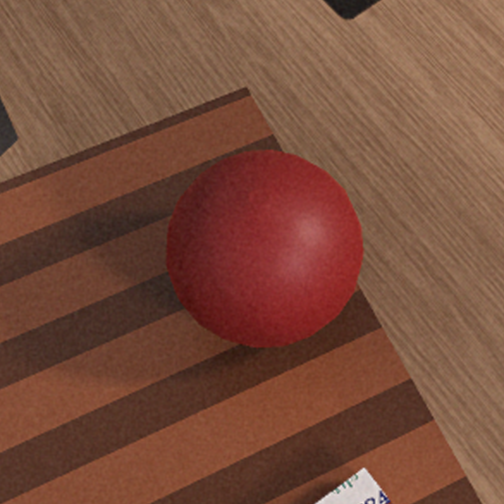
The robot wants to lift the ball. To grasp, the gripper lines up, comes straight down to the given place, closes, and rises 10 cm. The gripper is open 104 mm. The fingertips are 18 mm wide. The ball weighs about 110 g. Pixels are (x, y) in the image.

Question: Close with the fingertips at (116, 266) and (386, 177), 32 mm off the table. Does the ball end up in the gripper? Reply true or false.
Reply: true
